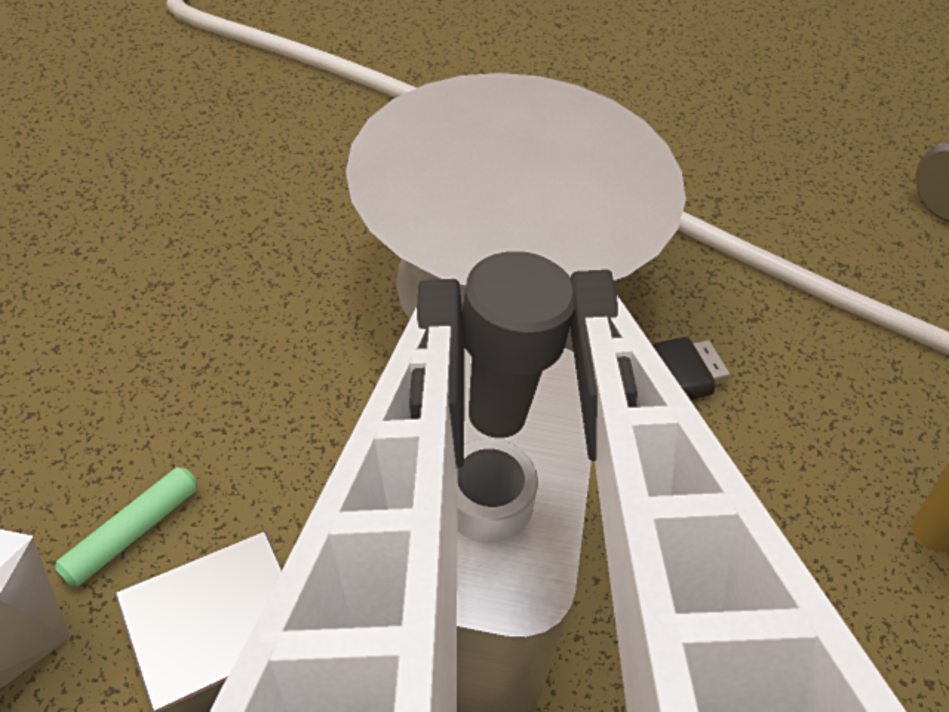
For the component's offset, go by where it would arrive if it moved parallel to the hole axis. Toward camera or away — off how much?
3 mm away from the camera.
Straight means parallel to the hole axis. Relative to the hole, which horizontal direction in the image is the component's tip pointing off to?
Left
